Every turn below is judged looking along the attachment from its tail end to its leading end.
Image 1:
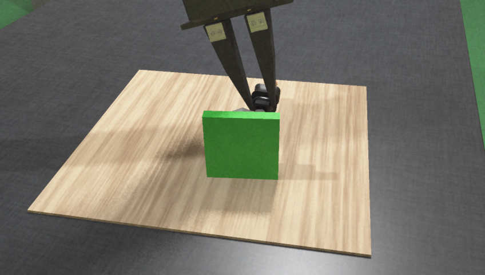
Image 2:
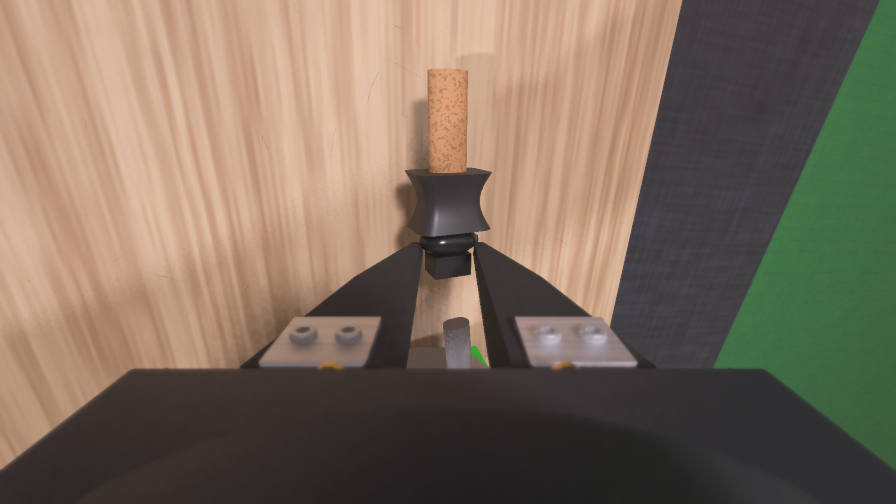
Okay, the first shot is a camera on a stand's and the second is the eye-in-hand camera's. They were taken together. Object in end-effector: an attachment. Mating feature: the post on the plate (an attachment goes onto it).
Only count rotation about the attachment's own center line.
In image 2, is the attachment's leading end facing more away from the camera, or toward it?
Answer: away
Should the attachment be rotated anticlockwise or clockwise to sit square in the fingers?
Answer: clockwise
